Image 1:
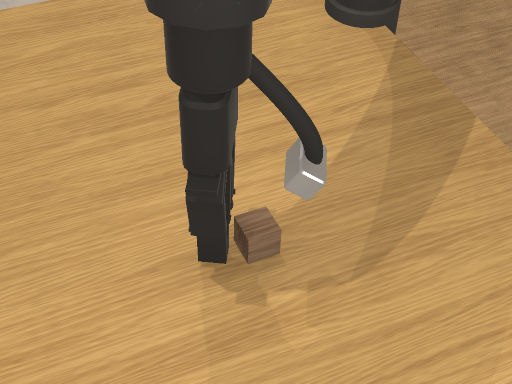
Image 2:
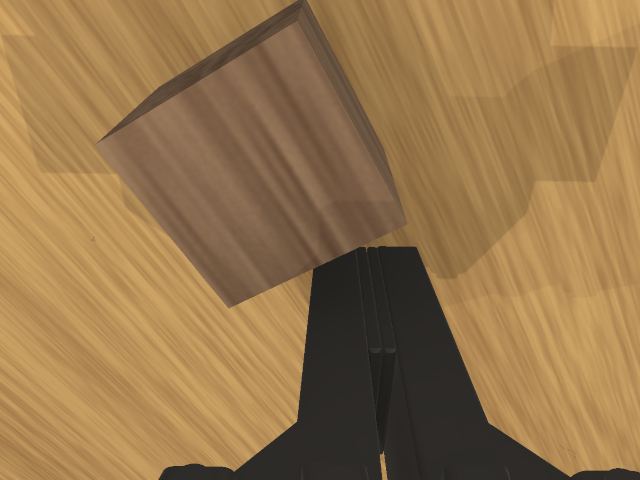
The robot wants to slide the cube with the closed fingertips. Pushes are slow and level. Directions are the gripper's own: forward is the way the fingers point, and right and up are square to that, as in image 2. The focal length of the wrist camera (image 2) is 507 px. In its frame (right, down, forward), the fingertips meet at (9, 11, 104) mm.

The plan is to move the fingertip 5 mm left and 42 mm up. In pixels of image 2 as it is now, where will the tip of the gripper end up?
(345, 83)

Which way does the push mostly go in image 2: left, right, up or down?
up

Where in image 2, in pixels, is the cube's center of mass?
(267, 147)

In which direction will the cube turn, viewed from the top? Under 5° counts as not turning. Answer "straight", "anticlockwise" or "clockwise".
anticlockwise

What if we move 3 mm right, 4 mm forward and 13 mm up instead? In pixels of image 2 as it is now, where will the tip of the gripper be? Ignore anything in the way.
(379, 229)
